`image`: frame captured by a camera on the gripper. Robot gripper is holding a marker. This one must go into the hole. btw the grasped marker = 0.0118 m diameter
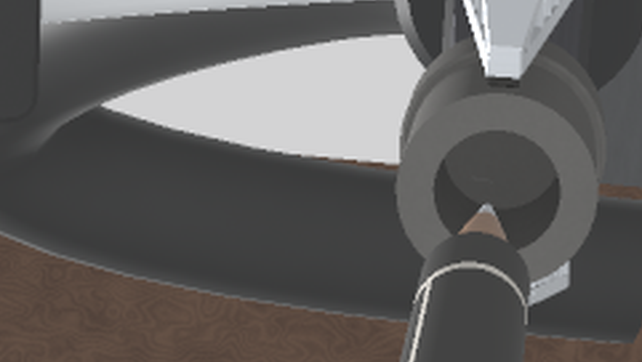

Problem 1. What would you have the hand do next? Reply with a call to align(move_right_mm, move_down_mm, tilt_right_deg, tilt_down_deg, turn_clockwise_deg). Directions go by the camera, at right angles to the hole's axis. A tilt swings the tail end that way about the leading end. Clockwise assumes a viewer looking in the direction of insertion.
align(0.3, 4.1, 1, -2, 0)
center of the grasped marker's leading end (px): (487, 208)
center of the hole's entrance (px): (496, 192)
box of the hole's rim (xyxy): [433, 130, 560, 253]
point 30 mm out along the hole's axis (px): (488, 252)
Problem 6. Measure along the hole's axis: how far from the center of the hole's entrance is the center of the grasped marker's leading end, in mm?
Hard to tell when looking along the axis: probably 0 to 30 mm. A look from the side would settle it.
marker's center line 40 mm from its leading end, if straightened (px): (473, 305)
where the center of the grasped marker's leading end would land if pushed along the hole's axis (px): (494, 162)
